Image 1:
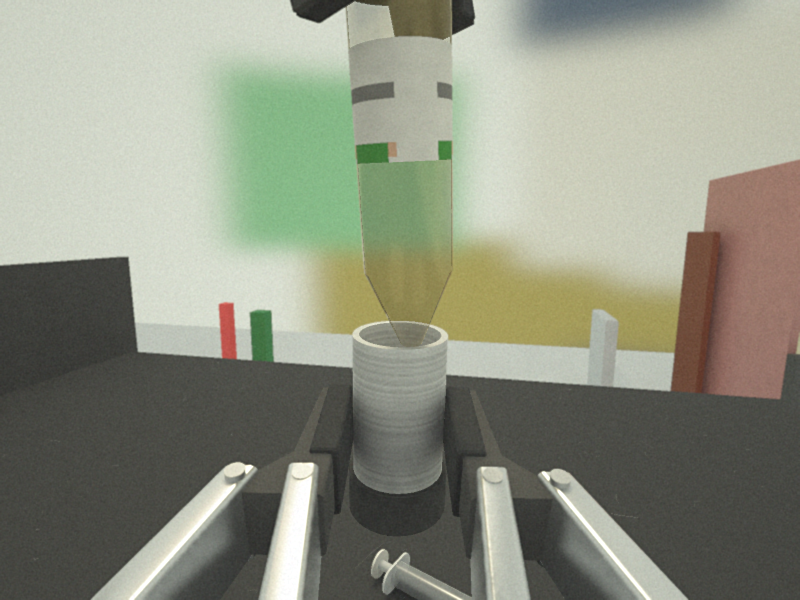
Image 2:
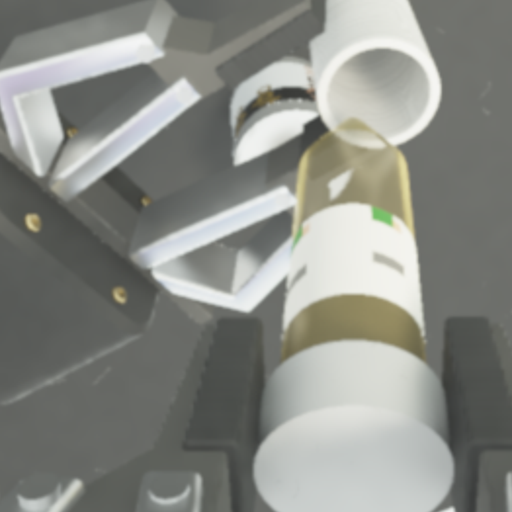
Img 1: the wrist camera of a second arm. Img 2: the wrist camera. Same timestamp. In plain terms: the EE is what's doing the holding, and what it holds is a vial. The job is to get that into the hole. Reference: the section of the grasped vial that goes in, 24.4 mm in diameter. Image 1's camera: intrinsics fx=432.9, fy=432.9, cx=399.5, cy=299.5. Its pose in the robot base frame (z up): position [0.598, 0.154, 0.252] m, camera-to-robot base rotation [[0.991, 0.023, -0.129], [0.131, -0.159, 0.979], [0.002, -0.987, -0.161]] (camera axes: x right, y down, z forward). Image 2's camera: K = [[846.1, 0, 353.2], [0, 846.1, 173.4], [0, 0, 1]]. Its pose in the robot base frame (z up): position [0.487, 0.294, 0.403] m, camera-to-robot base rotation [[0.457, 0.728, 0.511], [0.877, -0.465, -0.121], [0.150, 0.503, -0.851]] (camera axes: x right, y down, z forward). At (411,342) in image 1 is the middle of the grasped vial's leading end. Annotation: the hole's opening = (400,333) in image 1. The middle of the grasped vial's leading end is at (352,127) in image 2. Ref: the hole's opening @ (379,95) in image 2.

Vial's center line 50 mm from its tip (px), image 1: (404,161)
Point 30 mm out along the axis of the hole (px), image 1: (402,236)
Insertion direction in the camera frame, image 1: [-0.02, 0.97, 0.22]
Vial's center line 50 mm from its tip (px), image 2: (353,255)
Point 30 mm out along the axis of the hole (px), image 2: (397,162)
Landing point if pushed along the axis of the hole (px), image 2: (352,126)
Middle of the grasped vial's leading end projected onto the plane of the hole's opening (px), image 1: (411,344)
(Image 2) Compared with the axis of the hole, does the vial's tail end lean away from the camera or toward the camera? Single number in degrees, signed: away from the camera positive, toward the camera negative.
-1
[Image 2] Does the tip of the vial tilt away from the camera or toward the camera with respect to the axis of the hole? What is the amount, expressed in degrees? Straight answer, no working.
Away, 1°
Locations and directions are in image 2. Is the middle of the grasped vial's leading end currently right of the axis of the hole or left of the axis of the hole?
Left
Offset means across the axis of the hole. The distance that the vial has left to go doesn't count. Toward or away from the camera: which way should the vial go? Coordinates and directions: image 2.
Toward the camera
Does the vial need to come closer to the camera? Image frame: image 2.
Yes.
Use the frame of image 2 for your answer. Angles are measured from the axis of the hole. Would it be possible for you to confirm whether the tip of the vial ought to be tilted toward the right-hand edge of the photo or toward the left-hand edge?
It ought to be tilted toward the left-hand edge.
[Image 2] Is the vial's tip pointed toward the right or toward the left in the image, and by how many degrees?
Toward the right, 6°
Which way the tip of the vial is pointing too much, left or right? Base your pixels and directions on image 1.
It points too much to the right.
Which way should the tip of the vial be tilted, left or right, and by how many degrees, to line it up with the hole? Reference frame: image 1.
Left, 3 degrees
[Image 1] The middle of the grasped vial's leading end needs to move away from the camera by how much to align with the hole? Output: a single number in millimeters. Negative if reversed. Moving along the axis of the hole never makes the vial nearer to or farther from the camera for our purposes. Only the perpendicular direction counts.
10.0
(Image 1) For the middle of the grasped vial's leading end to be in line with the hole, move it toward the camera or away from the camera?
Away
